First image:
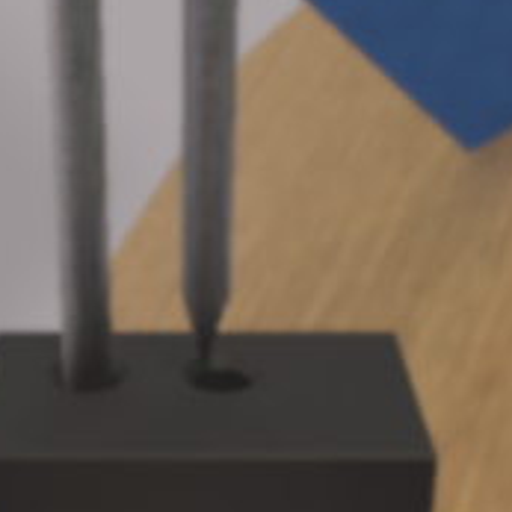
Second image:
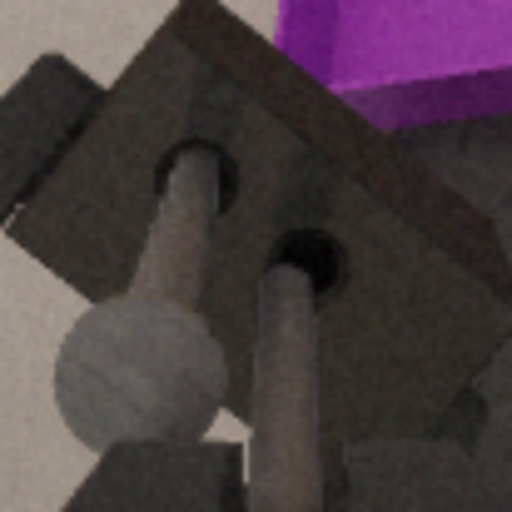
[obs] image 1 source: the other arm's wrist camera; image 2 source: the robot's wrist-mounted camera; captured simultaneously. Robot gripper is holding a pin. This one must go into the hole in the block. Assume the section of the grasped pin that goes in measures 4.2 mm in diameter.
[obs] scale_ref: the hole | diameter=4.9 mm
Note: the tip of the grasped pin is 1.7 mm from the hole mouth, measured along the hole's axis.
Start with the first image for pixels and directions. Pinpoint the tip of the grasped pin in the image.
(204, 360)

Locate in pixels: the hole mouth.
(222, 372)

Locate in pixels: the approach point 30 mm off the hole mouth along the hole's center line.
(225, 18)

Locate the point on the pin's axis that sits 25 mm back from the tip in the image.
(209, 64)

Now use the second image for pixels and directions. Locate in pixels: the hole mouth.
(307, 269)

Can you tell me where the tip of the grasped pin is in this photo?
(285, 271)

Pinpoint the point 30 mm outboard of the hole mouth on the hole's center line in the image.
(305, 387)

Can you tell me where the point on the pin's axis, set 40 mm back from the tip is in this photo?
(285, 445)

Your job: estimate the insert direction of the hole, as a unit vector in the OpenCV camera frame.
[0.00, -0.09, 1.00]

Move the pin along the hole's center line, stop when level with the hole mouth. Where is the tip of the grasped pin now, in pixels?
(285, 266)

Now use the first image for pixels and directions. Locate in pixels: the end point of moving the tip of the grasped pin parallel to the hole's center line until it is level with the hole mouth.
(204, 377)

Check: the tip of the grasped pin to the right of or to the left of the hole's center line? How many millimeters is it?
left, 1 mm

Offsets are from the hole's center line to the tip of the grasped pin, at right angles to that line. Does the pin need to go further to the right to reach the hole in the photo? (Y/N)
Y

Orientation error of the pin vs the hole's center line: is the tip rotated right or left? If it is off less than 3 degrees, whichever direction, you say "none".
none

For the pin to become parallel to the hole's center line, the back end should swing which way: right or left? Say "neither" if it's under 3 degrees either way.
neither

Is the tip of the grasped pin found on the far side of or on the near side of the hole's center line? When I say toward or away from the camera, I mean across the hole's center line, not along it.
near side

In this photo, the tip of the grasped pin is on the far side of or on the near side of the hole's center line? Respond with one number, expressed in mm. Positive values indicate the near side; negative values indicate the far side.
1
